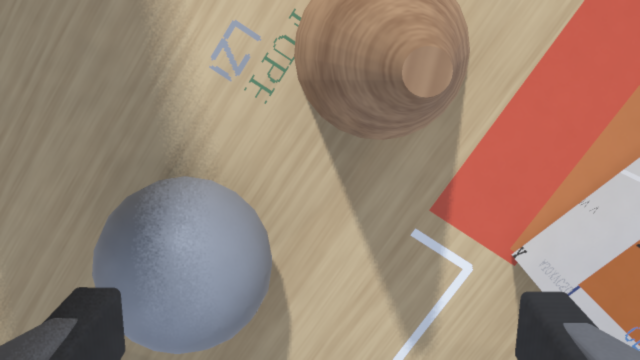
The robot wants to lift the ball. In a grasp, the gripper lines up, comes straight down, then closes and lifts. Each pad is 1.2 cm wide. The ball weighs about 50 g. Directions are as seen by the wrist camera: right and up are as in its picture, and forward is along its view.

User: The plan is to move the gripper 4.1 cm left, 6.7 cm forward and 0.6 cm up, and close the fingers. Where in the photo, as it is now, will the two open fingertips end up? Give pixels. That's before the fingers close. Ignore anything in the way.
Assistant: (67, 252) and (319, 254)

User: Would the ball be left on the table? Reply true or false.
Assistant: false
